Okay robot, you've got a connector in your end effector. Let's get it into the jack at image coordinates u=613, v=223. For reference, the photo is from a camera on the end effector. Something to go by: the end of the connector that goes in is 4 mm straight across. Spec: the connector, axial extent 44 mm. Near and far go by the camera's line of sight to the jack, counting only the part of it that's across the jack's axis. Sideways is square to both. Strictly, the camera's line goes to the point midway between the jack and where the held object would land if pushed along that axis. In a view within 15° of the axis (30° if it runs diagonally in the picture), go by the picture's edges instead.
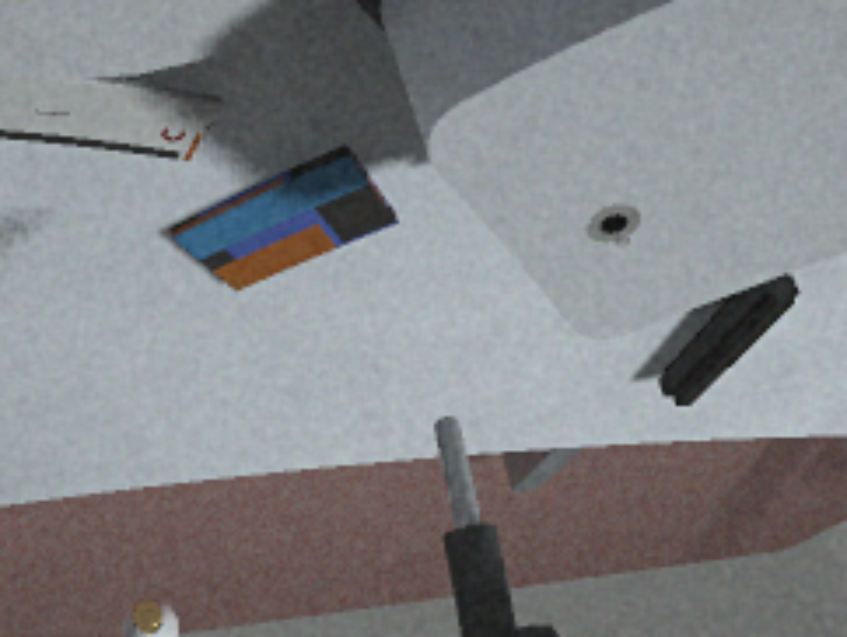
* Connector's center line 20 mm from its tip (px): [472, 545]
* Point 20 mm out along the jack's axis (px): [655, 329]
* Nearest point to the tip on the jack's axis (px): [660, 341]
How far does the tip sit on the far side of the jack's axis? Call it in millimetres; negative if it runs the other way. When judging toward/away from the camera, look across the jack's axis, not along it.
7
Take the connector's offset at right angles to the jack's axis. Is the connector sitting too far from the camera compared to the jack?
Yes
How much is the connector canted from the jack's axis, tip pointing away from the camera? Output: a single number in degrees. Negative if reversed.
-4
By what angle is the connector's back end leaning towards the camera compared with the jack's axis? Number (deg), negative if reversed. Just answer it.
-4
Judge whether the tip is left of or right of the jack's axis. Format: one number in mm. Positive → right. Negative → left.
-34
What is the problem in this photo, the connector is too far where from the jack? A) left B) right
A
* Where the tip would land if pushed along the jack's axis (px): [418, 304]
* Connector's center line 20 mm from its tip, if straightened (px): [471, 542]
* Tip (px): [445, 420]
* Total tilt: 5°
